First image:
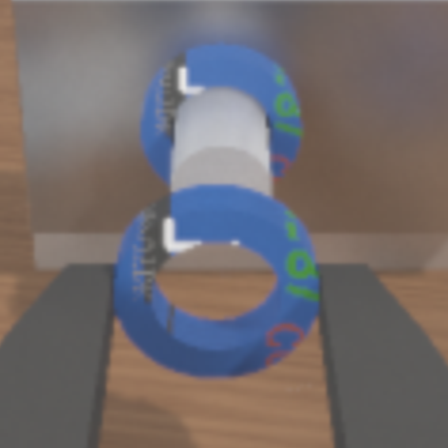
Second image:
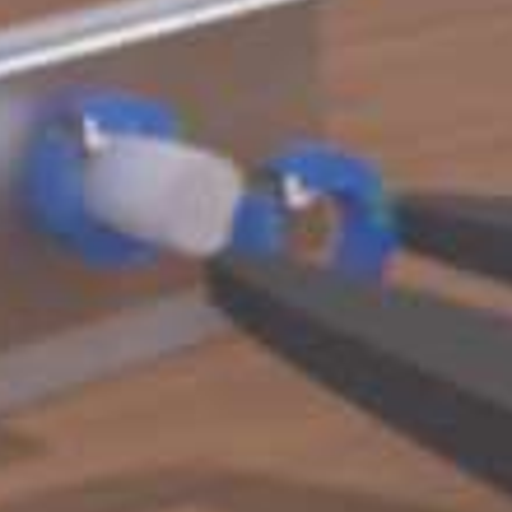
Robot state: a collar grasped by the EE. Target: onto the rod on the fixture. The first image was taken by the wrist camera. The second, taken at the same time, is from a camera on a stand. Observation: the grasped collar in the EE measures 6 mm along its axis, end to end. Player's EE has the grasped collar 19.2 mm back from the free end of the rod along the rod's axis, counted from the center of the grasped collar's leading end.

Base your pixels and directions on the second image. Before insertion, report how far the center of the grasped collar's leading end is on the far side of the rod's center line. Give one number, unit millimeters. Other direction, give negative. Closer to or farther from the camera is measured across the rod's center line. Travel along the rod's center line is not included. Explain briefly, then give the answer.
The second image: leading end at (295,235), rod at (205,205)
The first image: leading end at (216,268), rod at (221,190)
Let g be the gap along the axis, d the offset away from the second image's camera, and s the offset downward in the second image
s ≈ 0.5 mm
In the second image it looks 12.6 mm out along the axis: 0.67 g + 0.74 d = 12.6
In the first image it looks -0.7 mm across the axis (right is positive): 0.89 d - 0.45 s = -0.7
Solving: g = 19.4 mm, d = -0.5 mm
Final answer: -0.5
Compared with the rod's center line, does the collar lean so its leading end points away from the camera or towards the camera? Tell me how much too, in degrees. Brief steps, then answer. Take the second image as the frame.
If it were straight, the collar would be seen about 45° from end-on
It's seen about 44° from end-on
Its tail end leans 45 - 44 = 1° towards the camera, so its leading end points away from the camera
Final answer: 1° away
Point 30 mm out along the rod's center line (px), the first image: (222,318)
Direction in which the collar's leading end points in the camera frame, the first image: [0.00, -0.42, 0.91]
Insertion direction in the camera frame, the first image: [0.00, -0.42, 0.91]
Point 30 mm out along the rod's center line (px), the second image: (355,248)
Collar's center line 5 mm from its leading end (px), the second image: (321,242)
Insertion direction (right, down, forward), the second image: [-0.54, -0.19, 0.82]
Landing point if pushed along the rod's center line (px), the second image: (201,207)
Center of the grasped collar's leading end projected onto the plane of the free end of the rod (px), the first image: (216,191)
